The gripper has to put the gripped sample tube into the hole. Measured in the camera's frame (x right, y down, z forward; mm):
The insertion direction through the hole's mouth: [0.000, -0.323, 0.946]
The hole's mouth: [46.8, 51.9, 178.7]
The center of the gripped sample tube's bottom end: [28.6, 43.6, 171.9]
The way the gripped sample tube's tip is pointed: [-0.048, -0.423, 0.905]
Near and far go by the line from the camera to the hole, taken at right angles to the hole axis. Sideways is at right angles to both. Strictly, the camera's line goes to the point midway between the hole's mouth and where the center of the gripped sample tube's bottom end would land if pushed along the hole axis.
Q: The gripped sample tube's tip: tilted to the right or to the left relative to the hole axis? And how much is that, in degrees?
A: 0°

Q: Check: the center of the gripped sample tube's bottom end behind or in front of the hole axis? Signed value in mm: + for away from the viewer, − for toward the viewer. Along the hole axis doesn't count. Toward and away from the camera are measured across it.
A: -15.7

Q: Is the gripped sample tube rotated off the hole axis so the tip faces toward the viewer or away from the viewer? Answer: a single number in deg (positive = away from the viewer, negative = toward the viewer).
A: -7

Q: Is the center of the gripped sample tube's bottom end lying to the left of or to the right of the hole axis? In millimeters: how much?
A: 13.5 mm left
